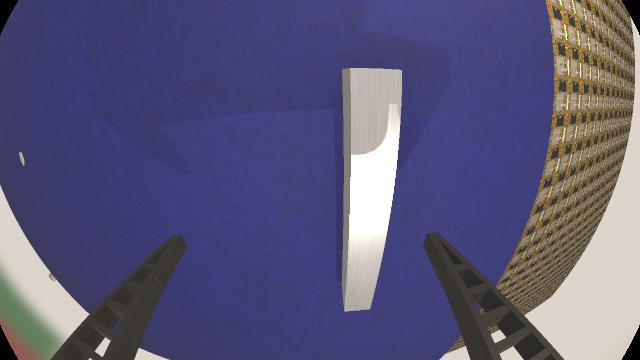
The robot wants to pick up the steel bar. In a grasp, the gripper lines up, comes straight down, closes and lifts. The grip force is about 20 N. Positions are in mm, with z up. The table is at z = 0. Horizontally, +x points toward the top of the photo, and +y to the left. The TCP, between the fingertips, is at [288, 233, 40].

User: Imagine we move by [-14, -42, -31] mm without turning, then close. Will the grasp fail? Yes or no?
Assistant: No
